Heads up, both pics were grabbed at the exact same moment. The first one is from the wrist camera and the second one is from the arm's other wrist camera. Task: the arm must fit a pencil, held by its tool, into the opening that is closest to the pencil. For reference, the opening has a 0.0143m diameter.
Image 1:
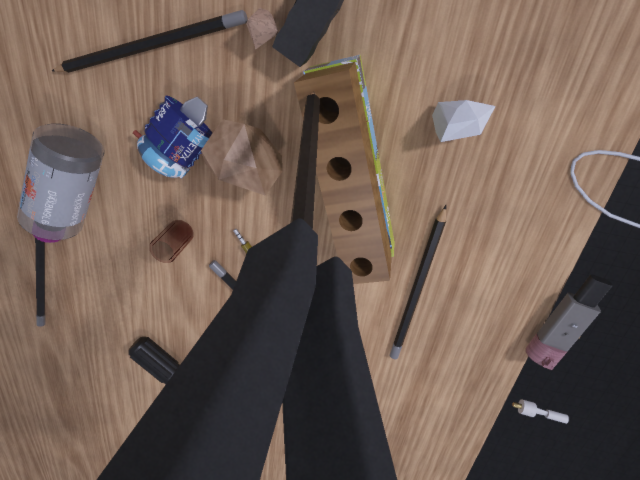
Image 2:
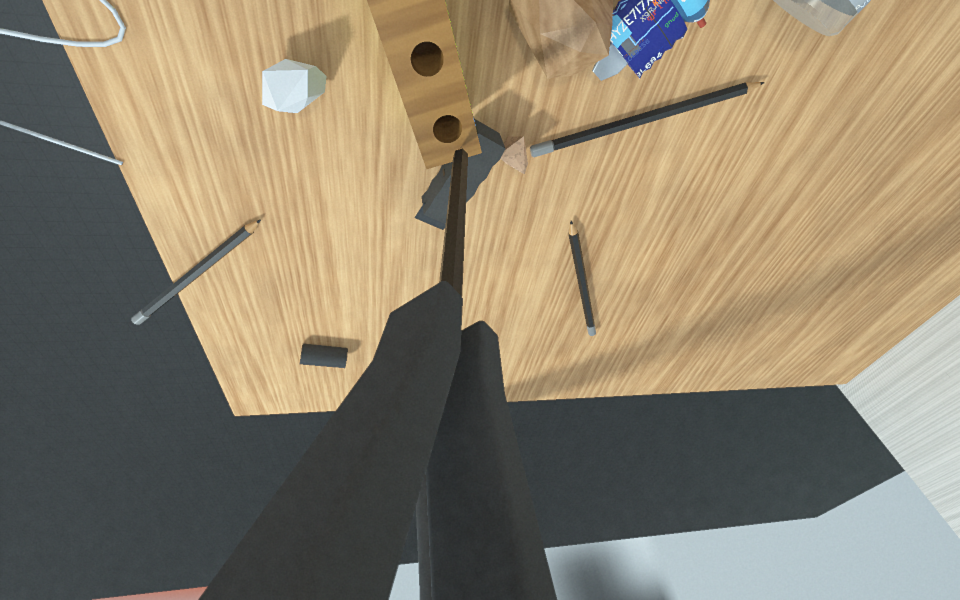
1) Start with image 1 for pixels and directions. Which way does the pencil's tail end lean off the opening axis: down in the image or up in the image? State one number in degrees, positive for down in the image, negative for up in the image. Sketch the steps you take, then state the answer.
Leading end at (313, 92)
50 mm back along its center line: (309, 133)
If it were straight, that would be at (291, 115)
The difference has a component of 17.9 px down in the image
At about 2.33 px/mm, that's 17.9 / 2.33 = 7.7 mm
Its tail end leans asin(7.7 / 50) = 9° that way, so its leading end points up in the image
Answer: 9

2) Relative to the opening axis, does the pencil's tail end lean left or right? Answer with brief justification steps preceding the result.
Leading end at (313, 92)
50 mm back along its center line: (309, 133)
If it were straight, that would be at (291, 115)
The difference has a component of 17.1 px right
At about 2.28 px/mm, that's 17.1 / 2.28 = 7.5 mm
Its tail end leans asin(7.5 / 50) = 9° that way, so its leading end points left
Answer: right

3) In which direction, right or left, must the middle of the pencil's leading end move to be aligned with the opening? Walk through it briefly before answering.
Leading end at (313, 92), opening at (325, 110)
Gap along the axis ≈ 1.0 mm
Pushed straight in, it lands at (313, 92)
Its miss has a component of 12.0 px left
Scale that way ≈ 1.86 px/mm
Offset = 12.0 / 1.86 = 6.5 mm
Answer: right

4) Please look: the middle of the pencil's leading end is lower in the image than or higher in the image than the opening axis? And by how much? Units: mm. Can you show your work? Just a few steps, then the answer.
Leading end at (313, 92), opening at (325, 110)
Gap along the axis ≈ 1.0 mm
Pushed straight in, it lands at (313, 92)
Its miss has a component of 18.2 px up in the image
Scale that way ≈ 1.94 px/mm
Offset = 18.2 / 1.94 = 9.4 mm
Answer: 9.4 mm higher
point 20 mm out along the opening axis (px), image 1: (319, 120)
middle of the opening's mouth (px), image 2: (447, 129)
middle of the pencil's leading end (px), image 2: (461, 147)
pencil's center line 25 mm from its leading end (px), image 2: (459, 166)
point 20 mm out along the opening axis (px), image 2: (452, 149)
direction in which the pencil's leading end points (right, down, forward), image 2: [0.02, -0.62, 0.78]
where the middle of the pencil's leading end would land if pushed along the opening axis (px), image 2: (461, 146)

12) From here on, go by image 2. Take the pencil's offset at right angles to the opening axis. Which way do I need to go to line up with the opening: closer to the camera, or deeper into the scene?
Closer to the camera.
